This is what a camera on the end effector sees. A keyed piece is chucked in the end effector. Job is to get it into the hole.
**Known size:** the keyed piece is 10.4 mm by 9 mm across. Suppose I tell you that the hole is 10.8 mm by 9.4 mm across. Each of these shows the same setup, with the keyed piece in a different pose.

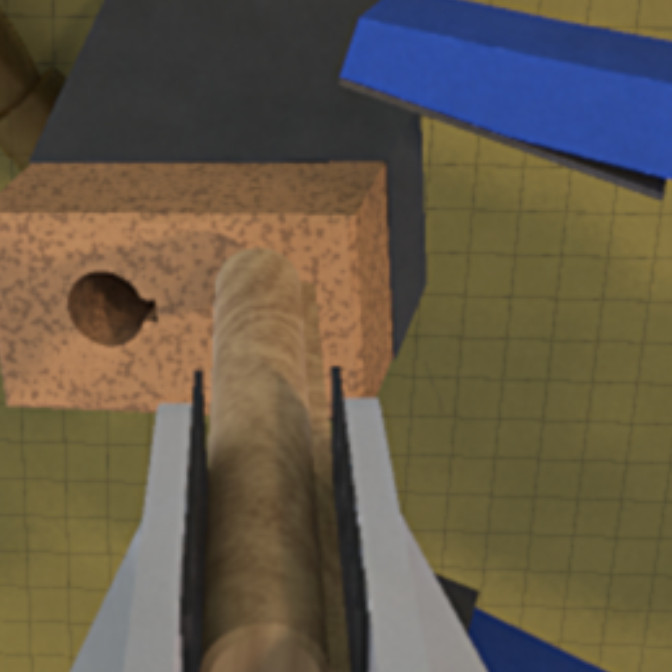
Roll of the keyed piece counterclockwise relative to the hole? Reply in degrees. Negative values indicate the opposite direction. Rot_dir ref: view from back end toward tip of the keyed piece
-10.9
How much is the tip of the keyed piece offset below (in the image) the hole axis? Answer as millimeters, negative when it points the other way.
-8.4
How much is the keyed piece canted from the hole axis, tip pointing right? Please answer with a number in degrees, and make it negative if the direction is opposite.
-14.2
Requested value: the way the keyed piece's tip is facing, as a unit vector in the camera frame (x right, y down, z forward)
[0.04, -0.45, 0.89]

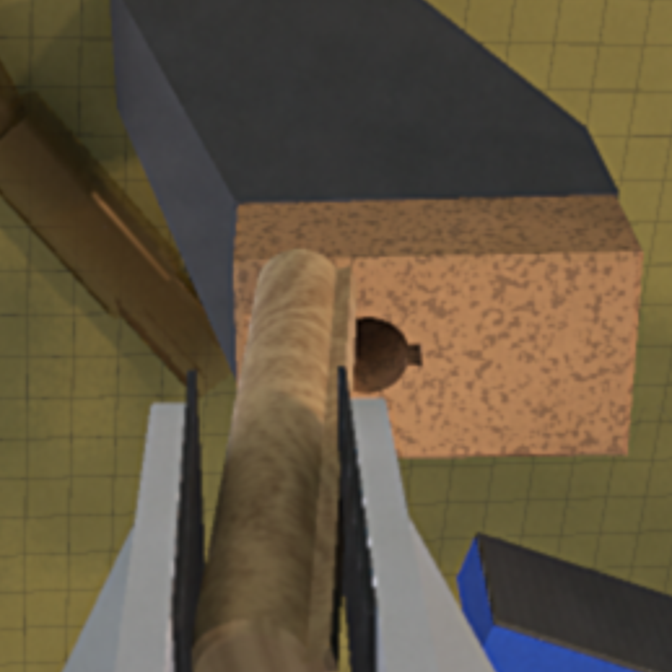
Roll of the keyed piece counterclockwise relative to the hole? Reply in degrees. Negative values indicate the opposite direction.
14.9
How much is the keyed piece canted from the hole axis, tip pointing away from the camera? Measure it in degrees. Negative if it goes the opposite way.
0.3
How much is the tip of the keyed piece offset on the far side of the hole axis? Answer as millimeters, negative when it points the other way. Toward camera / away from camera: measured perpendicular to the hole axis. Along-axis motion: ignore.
-10.9
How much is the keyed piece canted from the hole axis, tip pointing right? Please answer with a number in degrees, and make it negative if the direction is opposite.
2.7
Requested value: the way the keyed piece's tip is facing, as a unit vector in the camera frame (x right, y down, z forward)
[0.11, -0.45, 0.89]
